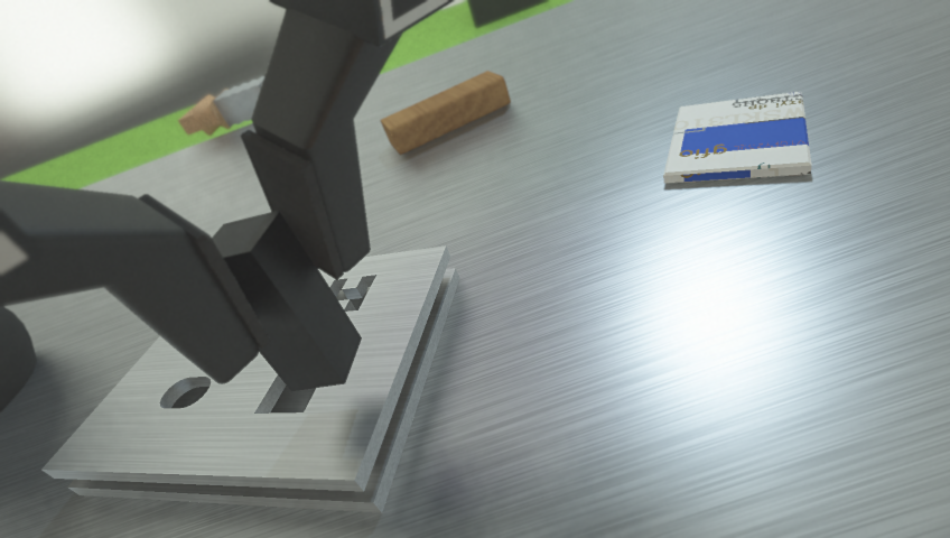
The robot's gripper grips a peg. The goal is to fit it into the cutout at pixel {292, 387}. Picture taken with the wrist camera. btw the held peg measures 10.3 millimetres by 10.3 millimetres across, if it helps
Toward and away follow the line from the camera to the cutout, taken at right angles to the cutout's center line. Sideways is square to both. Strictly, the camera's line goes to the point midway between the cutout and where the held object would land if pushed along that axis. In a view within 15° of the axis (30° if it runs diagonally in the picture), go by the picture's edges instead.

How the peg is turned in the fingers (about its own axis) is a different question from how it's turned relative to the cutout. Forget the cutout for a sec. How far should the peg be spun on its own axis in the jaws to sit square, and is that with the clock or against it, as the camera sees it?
31 degrees with the clock

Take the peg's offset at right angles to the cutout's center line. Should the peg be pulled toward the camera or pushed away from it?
pushed

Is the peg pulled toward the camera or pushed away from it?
pulled

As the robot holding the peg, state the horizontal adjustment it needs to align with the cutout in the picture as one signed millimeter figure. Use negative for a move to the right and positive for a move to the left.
+7.3 mm

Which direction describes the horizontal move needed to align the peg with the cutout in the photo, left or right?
Left
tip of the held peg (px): (327, 363)
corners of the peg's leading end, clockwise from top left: (312, 346), (361, 338), (345, 384), (291, 391)
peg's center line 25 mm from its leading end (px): (247, 252)
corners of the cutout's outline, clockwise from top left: (282, 366), (329, 363), (303, 412), (253, 413)
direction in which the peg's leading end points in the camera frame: [0.30, 0.76, 0.58]
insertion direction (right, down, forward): [0.30, 0.76, 0.57]
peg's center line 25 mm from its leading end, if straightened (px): (247, 252)
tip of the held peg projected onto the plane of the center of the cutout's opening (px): (349, 394)
